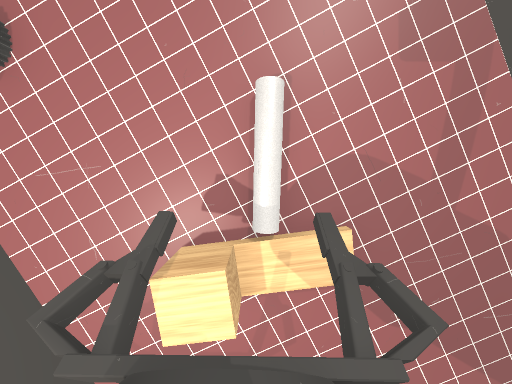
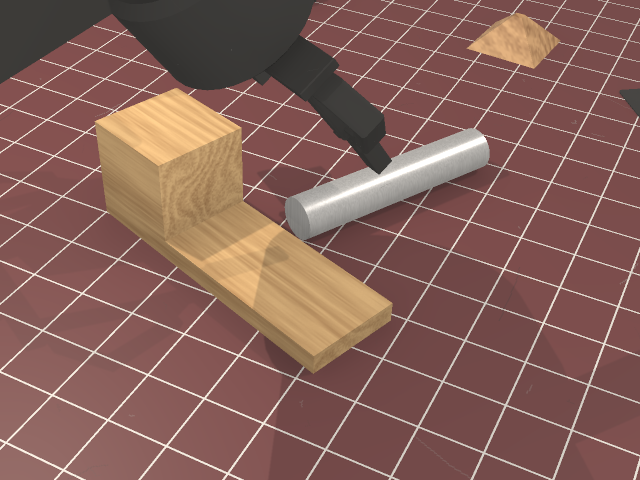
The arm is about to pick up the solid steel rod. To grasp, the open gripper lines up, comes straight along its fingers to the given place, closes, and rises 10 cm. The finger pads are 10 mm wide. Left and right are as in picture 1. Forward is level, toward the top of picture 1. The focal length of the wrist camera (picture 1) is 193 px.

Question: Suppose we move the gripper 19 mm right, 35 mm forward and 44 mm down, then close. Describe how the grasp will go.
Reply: It's held firmly, and lifts cleanly.
